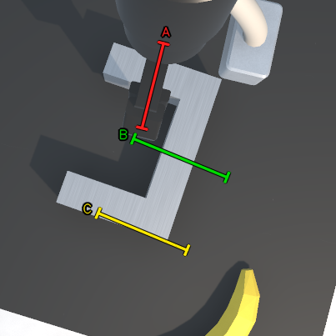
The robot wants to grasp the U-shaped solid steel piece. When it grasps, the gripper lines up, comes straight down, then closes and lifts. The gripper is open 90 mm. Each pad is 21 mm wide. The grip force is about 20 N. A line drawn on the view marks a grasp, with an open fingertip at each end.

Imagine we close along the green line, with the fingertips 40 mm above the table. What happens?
The fingers miss it, and close on air.
